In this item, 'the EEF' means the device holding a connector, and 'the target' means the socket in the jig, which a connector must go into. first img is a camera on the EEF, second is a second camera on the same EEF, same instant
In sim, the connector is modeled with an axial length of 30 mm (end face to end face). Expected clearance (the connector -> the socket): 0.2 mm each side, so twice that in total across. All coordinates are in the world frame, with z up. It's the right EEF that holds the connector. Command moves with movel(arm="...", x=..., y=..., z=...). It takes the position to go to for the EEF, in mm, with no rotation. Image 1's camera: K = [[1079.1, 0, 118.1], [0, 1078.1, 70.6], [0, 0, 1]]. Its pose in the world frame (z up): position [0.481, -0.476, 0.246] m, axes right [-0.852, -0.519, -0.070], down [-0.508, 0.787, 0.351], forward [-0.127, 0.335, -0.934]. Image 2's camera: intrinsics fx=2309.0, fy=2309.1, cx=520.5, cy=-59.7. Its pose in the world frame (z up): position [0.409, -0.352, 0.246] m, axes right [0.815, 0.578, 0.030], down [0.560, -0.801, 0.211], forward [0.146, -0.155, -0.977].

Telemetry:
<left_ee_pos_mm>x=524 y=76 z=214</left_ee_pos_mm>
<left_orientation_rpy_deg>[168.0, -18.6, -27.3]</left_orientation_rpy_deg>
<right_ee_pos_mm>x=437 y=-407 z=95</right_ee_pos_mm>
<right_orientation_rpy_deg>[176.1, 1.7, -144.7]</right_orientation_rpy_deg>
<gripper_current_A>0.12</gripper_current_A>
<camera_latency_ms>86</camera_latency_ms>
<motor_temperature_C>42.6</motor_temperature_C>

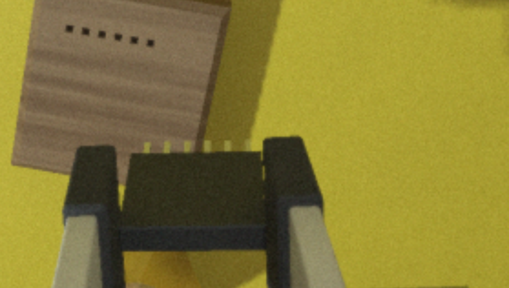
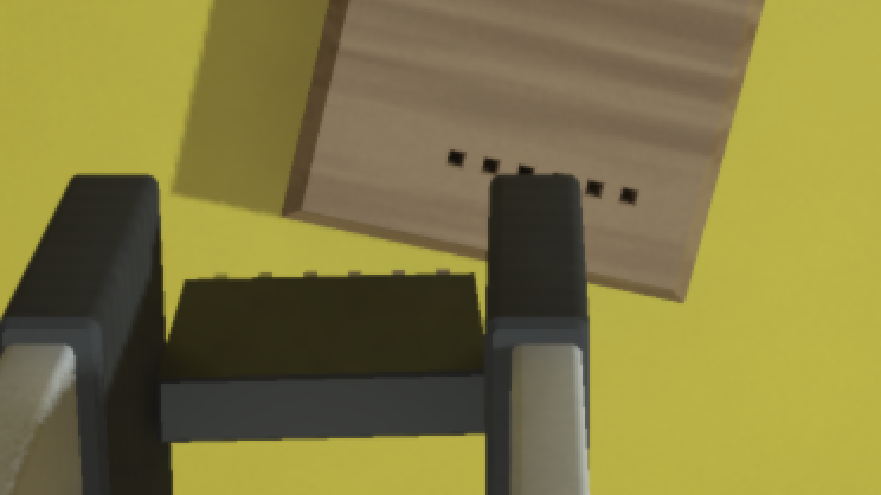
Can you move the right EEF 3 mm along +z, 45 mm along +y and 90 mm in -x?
movel(arm="right", x=347, y=-362, z=98)
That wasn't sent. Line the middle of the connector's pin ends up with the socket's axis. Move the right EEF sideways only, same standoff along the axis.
movel(arm="right", x=455, y=-401, z=95)
